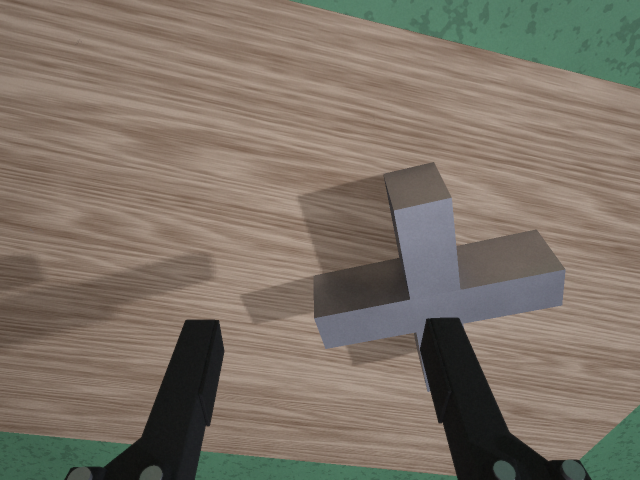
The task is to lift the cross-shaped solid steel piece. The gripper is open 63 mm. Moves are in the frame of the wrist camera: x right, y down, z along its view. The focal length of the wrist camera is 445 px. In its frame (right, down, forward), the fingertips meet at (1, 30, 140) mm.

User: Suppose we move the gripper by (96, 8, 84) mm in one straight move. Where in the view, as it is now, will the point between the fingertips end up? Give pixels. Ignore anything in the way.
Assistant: (513, 314)

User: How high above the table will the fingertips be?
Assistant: 8 mm

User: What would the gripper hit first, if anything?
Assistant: The cross-shaped solid steel piece
